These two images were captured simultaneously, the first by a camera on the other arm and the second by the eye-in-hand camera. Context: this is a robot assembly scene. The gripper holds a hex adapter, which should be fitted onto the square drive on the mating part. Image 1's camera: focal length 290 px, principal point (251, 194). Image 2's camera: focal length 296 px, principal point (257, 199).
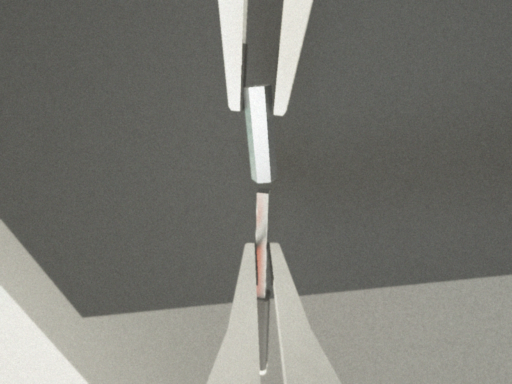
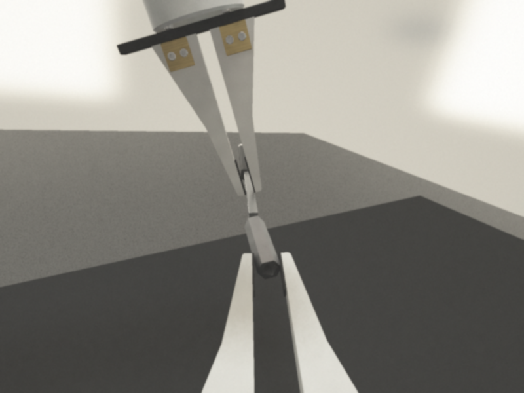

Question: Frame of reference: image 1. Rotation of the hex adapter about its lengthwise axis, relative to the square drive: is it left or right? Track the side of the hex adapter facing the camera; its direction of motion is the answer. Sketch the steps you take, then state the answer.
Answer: Across its leading end, its midline runs from (255, 177) to (274, 180)
Matched to the square drive, that would run from (253, 178) to (275, 178)
So it's rolled about 21° left
Answer: left
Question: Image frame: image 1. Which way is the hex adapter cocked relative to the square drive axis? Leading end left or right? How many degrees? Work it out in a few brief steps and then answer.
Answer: Leading end at (264, 178)
30 mm back along its center line: (260, 123)
If it were straight, that would be at (265, 123)
The difference has a component of 5.9 px left
At about 2.0 px/mm, that's 5.9 / 2.0 = 3.0 mm
Its back end leans asin(3.0 / 30) = 6° that way, so its leading end points right
Answer: 6 degrees right
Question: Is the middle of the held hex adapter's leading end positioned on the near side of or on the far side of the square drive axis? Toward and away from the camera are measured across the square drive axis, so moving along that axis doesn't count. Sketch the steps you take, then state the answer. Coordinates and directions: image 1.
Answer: Image 1: leading end at (264, 178), square drive at (263, 190)
Image 2: leading end at (254, 223), square drive at (253, 216)
Let g be the gap along the axis, d the offset away from image 1's camera, and s the offset to the right in image 1
s ≈ 0.3 mm
In image 1 it looks 6.6 mm out along the axis: 0.9 g + 0.43 d = 6.6
In image 2 it looks 5.1 mm out along the axis: 0.52 g + 0.85 d + 0.05 s = 5.1
Solving: g = 6.3 mm, d = 2.1 mm
Answer: far side
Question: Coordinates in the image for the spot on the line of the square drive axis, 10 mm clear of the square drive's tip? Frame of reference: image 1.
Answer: (264, 173)
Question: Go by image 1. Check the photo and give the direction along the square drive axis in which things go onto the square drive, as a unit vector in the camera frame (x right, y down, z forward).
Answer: [0.00, 0.90, 0.44]
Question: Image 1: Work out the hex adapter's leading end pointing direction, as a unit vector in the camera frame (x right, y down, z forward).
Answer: [0.09, 0.90, 0.42]
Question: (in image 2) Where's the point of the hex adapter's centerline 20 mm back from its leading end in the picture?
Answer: (259, 240)
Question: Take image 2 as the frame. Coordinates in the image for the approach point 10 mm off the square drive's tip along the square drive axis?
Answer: (254, 224)
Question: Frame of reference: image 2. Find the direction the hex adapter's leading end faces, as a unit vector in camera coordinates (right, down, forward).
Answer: [-0.18, -0.46, 0.87]
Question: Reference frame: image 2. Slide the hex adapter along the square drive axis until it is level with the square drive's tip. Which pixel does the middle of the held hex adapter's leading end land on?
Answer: (253, 219)
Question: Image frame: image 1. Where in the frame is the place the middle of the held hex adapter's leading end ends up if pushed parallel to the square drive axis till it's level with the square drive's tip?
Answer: (264, 189)
